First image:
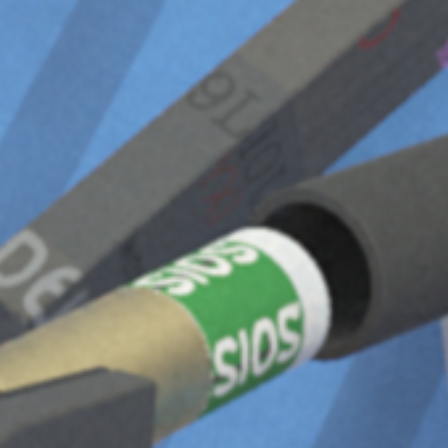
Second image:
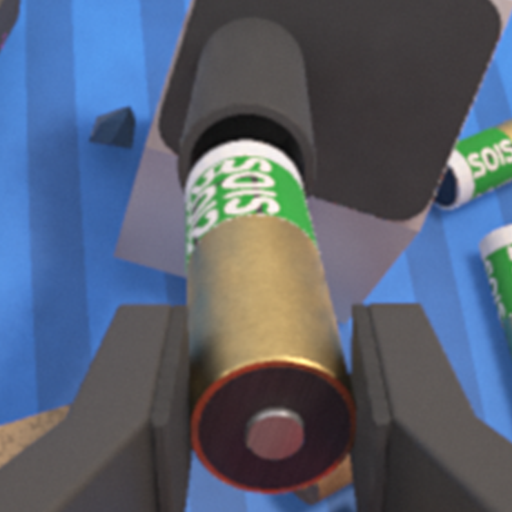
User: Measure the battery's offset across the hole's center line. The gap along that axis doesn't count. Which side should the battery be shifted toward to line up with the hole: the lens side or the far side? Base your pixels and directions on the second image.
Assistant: the lens side
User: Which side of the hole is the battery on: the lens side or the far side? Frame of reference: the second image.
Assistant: the far side
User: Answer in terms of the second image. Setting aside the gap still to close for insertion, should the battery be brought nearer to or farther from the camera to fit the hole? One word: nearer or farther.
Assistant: nearer
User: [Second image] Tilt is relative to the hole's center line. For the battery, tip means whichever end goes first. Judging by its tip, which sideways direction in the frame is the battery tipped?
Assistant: Left
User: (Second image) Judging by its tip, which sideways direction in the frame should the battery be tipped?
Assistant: Right
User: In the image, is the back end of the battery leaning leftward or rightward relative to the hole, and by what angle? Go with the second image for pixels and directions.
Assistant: Rightward, 4°
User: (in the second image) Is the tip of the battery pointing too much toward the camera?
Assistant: Yes
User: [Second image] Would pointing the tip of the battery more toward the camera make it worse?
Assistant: Yes
